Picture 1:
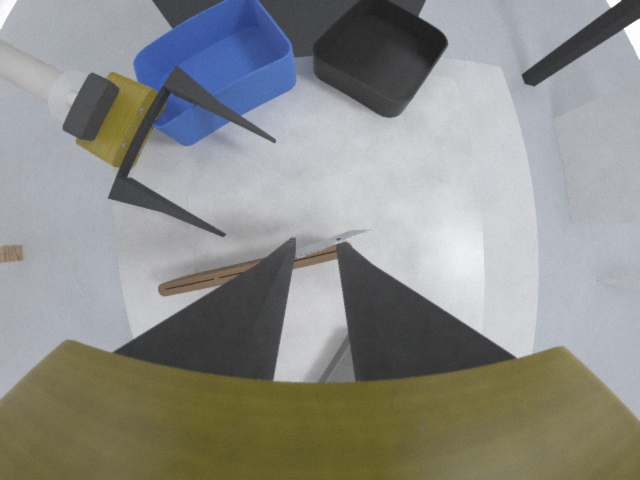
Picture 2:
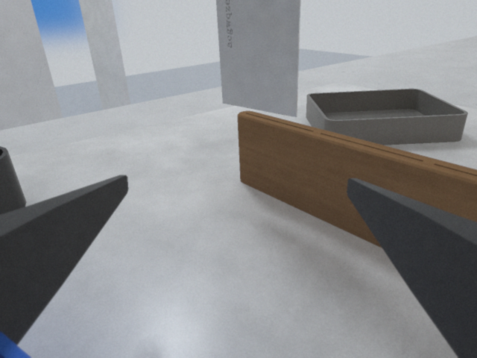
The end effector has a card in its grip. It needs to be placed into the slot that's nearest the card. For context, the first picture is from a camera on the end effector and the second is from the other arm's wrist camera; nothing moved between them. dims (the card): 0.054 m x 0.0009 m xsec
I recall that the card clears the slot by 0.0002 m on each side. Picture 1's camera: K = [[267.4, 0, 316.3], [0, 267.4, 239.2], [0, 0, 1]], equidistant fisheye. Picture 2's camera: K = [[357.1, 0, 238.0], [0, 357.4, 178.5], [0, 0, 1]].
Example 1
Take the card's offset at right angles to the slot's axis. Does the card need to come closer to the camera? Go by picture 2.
No.
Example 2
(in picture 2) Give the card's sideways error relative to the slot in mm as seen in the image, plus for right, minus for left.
-12 mm
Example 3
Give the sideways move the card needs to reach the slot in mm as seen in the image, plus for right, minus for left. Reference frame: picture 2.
+12 mm
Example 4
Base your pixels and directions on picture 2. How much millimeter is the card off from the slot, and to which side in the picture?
12 mm to the left
